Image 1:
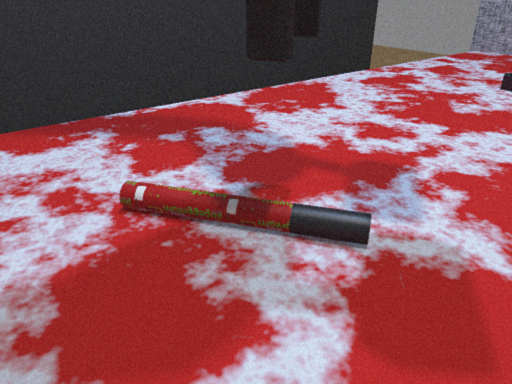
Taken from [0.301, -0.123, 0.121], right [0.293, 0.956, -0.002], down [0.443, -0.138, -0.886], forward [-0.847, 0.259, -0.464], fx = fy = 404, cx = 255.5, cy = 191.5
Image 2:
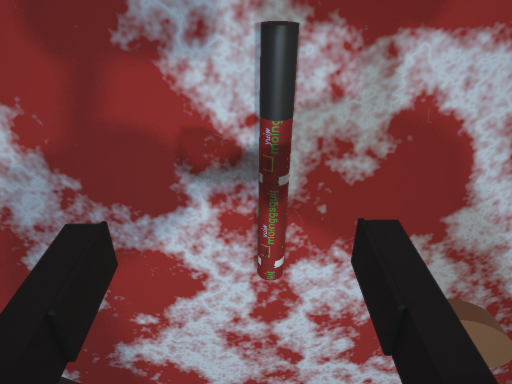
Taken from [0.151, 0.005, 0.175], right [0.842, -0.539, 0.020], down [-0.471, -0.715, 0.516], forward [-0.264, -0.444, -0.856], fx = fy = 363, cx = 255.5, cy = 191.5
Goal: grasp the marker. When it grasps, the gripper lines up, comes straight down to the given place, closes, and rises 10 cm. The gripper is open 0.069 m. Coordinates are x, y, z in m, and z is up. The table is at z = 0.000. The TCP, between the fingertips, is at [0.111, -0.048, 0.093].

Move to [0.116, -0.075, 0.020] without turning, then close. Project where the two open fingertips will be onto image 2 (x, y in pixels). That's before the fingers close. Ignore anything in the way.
[206, 179] and [347, 177]

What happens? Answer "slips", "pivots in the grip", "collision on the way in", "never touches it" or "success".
never touches it

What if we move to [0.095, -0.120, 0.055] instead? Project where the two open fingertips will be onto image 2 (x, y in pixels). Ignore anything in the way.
[221, 306] and [366, 303]

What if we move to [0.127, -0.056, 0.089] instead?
[176, 227] and [410, 224]
